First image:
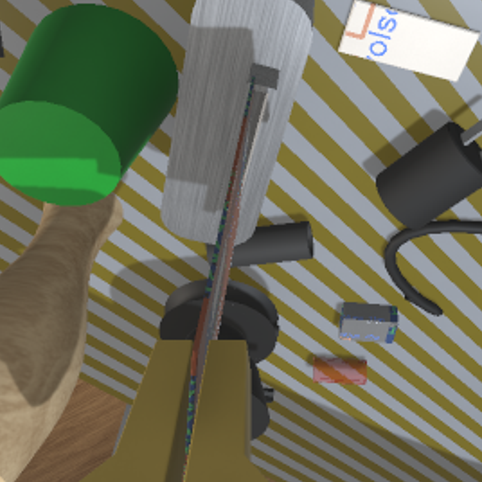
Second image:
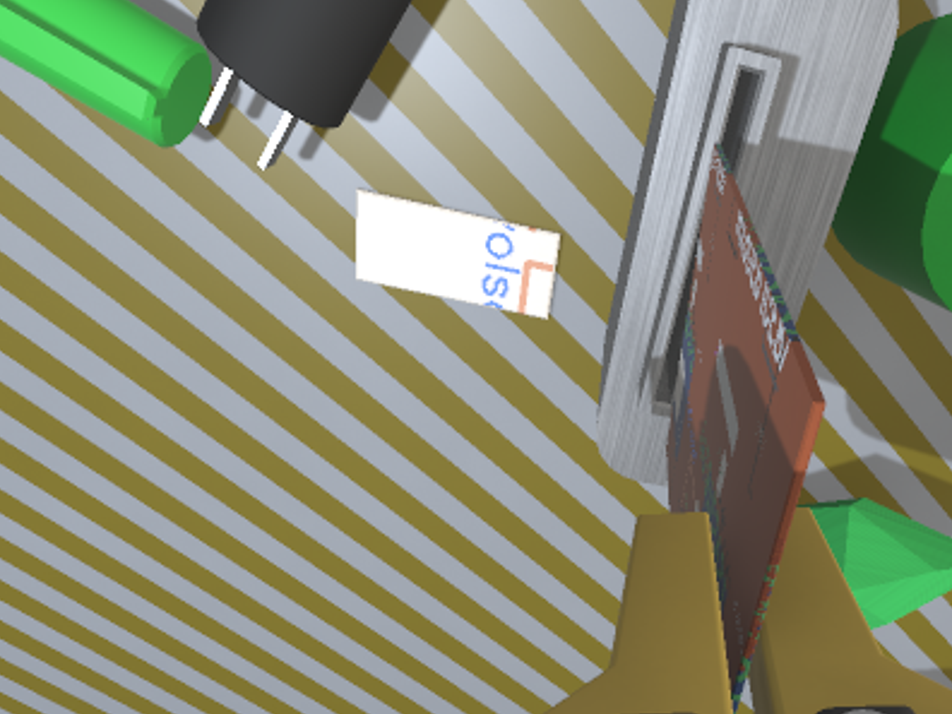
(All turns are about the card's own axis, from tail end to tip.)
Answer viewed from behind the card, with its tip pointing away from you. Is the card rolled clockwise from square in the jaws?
yes
